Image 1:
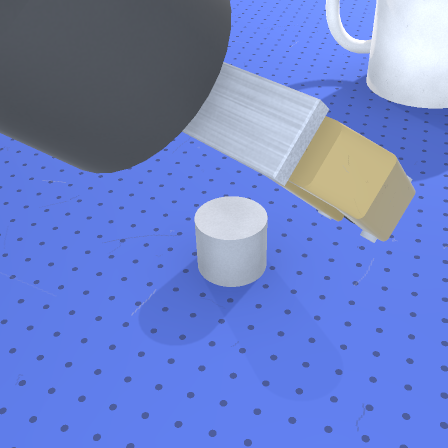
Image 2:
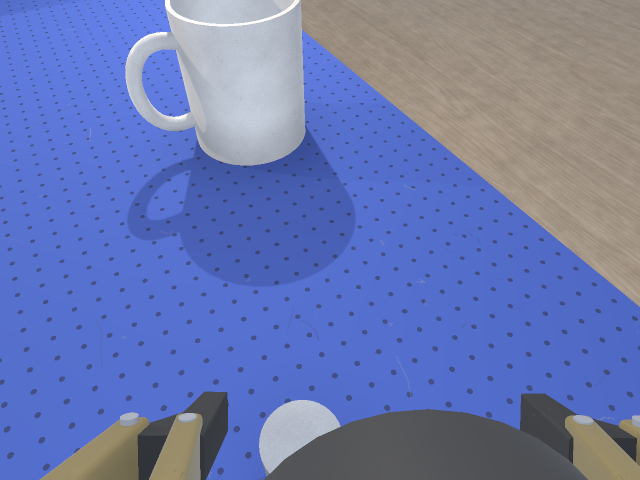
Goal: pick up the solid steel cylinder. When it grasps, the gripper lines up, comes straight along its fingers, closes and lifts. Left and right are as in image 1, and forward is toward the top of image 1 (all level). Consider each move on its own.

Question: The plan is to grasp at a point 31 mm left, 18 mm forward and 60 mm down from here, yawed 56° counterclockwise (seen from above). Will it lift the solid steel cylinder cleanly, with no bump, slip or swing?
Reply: Yes

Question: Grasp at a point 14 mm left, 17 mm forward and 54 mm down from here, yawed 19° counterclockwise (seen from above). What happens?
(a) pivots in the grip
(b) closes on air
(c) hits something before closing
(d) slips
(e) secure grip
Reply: e

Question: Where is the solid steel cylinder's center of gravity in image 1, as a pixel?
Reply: [231, 240]

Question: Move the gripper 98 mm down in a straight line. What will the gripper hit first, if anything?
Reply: The table

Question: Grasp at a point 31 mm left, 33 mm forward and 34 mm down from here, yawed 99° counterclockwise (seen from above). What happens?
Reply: The fingers miss it, and close on air.

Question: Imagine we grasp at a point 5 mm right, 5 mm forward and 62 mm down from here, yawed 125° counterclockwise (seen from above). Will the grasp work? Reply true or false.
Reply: false

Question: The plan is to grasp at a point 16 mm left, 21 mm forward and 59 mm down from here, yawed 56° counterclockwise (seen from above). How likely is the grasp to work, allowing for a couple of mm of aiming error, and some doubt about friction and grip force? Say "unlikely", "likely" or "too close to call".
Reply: likely

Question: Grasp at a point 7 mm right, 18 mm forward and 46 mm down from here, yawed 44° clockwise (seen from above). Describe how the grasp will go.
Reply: It slips out as the fingers close.

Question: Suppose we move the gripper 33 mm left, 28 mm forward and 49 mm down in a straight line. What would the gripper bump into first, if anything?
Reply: Nothing

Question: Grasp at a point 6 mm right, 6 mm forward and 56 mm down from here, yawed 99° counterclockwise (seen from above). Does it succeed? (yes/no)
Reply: no
